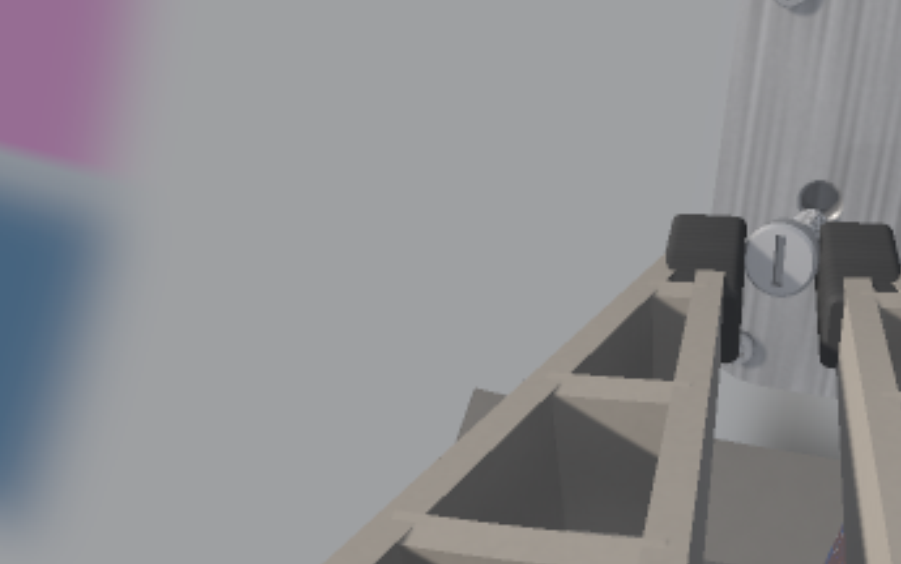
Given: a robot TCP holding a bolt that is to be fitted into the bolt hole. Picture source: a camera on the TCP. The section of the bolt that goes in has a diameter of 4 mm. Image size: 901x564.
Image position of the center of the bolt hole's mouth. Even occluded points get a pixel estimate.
x=820, y=202
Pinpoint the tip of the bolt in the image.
x=811, y=224
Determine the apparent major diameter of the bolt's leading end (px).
34
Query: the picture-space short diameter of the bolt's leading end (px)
32
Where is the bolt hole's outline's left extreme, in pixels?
x=801, y=199
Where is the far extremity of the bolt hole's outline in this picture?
x=817, y=220
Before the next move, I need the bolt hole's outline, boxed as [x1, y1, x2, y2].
[801, 183, 839, 220]
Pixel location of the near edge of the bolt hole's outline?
x=823, y=183
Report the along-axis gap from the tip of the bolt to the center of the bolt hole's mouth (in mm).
2.0
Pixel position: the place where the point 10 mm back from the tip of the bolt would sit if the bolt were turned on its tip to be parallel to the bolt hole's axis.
x=806, y=256
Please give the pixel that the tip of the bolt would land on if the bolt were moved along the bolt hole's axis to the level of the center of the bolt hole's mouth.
x=812, y=218
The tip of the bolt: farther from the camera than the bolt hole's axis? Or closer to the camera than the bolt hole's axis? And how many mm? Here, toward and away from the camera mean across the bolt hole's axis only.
2.3 mm farther
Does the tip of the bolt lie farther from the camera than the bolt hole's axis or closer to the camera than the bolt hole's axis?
Farther
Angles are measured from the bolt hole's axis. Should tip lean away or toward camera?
toward
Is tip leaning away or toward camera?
away
